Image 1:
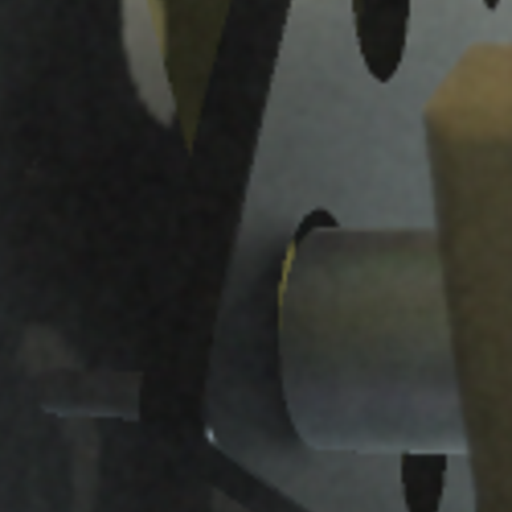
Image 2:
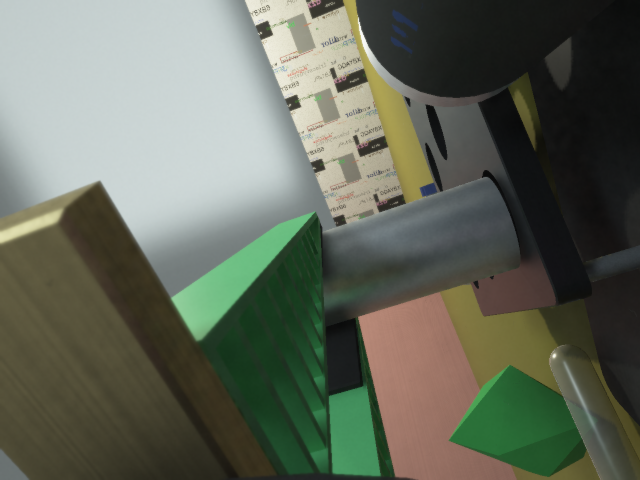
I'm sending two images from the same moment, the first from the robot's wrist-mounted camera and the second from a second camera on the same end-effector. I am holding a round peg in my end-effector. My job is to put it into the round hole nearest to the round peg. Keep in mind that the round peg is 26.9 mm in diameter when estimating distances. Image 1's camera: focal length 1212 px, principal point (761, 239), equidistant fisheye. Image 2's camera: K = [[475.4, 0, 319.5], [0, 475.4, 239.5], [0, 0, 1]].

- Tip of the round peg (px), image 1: (320, 338)
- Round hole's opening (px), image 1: (321, 321)
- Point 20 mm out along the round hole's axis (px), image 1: (473, 323)
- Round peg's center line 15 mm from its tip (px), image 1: (436, 340)
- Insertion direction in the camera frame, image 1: [-1.00, 0.00, 0.00]
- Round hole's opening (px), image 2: (500, 216)
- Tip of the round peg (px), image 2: (500, 222)
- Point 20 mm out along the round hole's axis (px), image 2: (432, 238)
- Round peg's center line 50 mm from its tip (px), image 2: (332, 276)
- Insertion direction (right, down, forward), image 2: [0.94, -0.31, -0.15]
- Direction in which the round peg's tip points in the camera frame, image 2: [0.94, -0.31, -0.15]
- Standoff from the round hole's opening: 1.2 mm
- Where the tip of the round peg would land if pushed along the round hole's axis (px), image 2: (504, 221)
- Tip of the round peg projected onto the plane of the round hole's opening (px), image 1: (311, 338)
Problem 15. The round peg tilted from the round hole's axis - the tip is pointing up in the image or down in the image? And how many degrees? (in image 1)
0°
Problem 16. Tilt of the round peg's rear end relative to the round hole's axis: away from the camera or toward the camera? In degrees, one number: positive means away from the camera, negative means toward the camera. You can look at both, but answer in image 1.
0
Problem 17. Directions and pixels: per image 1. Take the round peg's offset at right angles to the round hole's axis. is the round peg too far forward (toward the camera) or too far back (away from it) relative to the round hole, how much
too far forward, 3.3 mm
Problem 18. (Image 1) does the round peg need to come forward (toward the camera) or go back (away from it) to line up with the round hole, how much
back, 3.3 mm
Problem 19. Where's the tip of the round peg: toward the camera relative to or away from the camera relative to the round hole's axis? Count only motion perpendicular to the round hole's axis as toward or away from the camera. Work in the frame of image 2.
Toward
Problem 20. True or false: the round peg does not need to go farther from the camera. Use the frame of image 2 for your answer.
False
